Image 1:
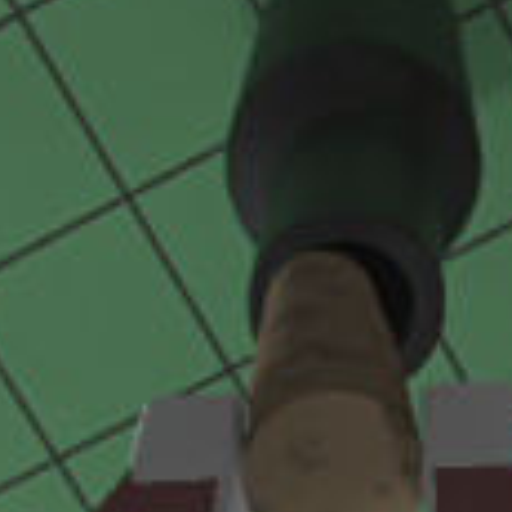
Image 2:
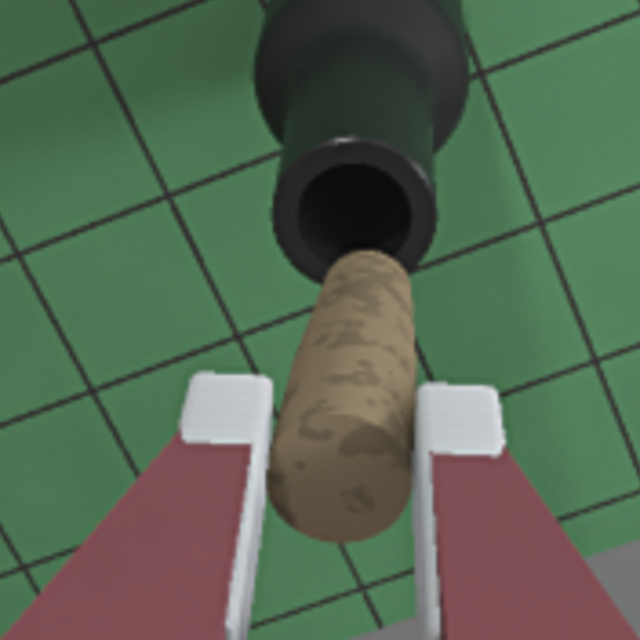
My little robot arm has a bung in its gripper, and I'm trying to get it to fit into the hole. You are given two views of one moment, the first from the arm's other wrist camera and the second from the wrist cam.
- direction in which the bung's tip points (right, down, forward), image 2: [0.03, -0.43, 0.90]
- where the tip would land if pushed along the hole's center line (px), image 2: [368, 252]
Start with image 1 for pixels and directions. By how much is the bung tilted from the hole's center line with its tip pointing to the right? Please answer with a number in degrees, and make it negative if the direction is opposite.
-3
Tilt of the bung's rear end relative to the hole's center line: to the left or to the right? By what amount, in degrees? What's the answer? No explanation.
right, 3°
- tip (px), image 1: [321, 303]
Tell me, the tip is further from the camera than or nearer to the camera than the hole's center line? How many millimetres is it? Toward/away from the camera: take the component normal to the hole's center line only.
nearer, 4 mm
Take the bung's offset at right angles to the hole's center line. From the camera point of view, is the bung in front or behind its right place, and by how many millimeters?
In front, 4 mm
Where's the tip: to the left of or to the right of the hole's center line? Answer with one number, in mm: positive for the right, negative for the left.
-2
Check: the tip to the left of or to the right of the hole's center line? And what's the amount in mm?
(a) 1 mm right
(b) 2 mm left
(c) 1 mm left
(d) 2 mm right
b
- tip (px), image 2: [367, 291]
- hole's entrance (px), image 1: [346, 307]
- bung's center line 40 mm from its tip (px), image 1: [333, 464]
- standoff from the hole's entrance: 12 mm
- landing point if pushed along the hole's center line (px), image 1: [324, 266]
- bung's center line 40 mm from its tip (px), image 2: [340, 464]
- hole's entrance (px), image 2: [354, 217]
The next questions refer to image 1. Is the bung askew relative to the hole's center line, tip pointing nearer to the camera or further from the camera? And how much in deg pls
0°
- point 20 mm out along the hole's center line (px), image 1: [342, 376]
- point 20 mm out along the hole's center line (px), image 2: [350, 284]
